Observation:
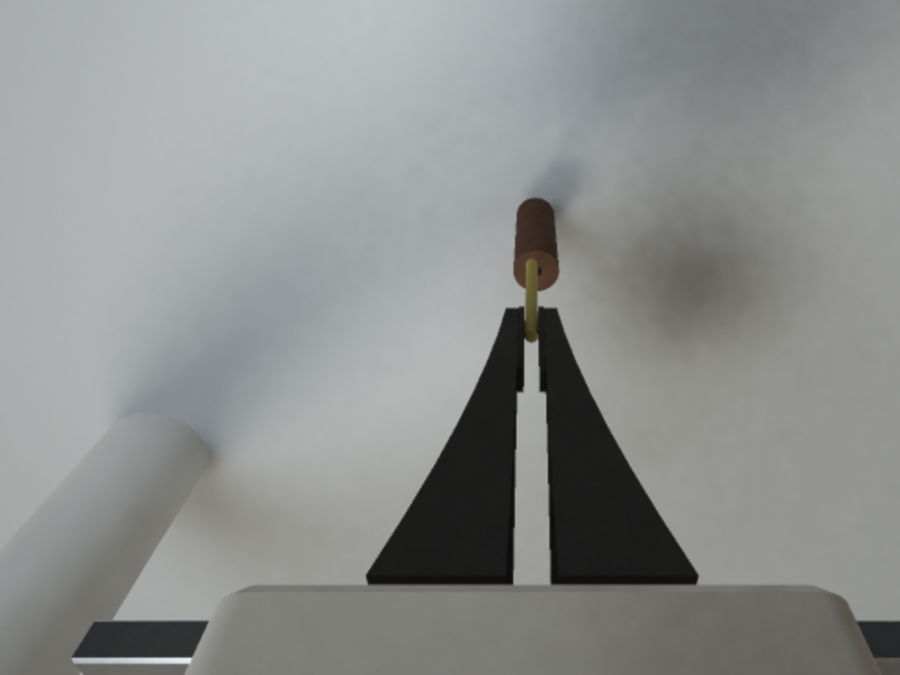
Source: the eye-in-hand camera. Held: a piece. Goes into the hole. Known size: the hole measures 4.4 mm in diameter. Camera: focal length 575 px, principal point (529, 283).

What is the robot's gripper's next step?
Tilt the piece's back end 3° away from the viewer, pivoting on its tip. Shift the piece 2 mm to the right and 8 mm away from the viewer. Then slide it straight in.

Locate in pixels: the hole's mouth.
(536, 271)

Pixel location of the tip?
(531, 263)

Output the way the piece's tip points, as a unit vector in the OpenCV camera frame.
[0.01, -0.44, 0.90]

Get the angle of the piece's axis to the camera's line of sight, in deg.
24°

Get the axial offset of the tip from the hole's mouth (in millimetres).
9 mm

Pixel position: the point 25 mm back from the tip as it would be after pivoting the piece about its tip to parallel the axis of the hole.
(531, 298)

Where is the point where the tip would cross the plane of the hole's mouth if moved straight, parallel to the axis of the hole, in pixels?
(531, 252)
